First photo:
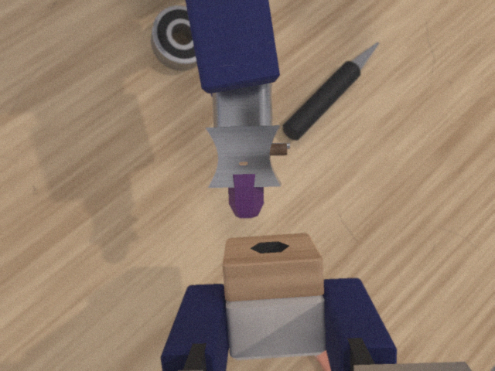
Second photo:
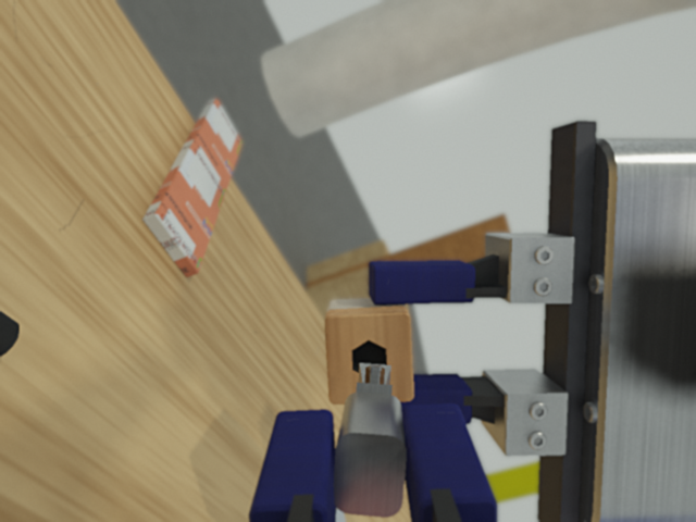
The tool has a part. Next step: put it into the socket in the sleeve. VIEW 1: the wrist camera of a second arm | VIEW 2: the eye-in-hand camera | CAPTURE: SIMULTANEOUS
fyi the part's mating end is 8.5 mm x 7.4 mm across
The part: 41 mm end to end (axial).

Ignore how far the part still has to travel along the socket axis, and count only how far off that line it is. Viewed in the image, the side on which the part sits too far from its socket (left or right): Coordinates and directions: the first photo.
Left
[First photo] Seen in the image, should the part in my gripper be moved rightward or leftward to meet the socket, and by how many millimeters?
Rightward, 5.2 mm
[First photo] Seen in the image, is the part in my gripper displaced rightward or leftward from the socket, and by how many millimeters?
Leftward, 5.2 mm
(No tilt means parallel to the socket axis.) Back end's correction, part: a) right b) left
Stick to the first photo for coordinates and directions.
b
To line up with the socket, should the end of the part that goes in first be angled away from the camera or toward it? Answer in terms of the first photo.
away
